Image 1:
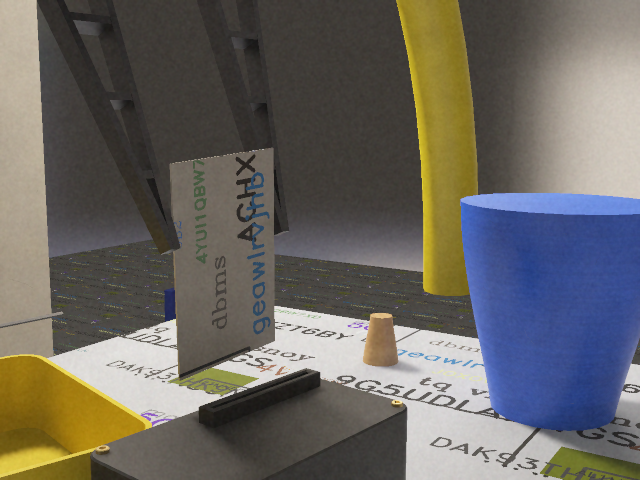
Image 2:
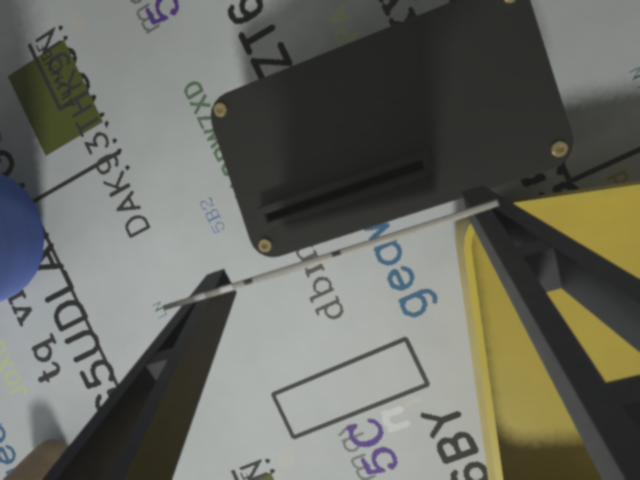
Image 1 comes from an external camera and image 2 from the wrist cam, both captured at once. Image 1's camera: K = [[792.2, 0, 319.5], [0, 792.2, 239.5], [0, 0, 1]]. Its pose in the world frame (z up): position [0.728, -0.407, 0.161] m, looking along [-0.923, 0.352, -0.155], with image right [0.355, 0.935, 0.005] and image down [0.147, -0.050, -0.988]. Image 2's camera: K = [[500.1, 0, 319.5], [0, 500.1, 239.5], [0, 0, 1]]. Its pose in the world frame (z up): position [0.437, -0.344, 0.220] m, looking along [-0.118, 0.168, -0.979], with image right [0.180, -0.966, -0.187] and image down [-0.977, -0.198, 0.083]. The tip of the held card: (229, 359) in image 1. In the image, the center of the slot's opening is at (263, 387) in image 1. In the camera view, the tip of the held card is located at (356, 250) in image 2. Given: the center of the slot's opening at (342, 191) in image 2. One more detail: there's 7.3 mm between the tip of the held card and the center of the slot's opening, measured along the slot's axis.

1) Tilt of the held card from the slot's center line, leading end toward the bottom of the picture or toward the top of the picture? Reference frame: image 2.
down
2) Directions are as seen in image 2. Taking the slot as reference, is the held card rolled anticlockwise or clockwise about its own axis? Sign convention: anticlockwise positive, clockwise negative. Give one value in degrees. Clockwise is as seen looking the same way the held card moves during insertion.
0
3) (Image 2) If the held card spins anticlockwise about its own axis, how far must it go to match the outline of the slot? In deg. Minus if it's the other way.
0
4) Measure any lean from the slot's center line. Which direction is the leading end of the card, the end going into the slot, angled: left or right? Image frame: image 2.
left
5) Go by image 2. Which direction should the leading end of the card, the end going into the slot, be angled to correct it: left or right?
right
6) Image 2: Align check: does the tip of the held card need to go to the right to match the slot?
no
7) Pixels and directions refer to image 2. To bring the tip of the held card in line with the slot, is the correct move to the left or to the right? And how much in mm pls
6.0 mm left
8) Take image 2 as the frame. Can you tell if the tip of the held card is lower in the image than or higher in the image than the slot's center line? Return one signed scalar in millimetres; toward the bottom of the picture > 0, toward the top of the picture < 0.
+19.1
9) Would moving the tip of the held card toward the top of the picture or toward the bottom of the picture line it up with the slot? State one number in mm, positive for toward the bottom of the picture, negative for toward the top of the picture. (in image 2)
-19.1
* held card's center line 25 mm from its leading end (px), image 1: (228, 303)
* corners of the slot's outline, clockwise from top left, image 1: (209, 405), (306, 370), (311, 371), (213, 407)
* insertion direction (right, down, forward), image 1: [-0.01, 0.99, 0.16]
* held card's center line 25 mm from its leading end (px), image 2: (351, 251)
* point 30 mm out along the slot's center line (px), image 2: (326, 190)
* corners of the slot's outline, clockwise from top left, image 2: (265, 213), (421, 160), (424, 168), (267, 220)
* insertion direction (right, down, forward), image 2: [0.19, -0.08, 0.98]
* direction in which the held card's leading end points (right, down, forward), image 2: [0.13, 0.01, 0.99]
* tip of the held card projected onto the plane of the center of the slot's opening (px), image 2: (359, 248)
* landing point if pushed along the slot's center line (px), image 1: (229, 376)
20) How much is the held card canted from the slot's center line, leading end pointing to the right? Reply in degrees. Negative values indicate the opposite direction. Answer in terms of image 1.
0
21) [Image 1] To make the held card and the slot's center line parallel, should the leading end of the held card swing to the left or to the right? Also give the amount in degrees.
0°
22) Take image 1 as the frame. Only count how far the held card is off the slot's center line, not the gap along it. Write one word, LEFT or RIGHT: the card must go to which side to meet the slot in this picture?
RIGHT
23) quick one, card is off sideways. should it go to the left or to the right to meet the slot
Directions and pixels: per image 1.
to the right
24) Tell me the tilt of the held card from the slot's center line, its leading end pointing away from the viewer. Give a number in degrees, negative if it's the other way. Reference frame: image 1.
+6
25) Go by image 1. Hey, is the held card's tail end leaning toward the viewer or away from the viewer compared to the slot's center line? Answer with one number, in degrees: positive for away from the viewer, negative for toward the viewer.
-6
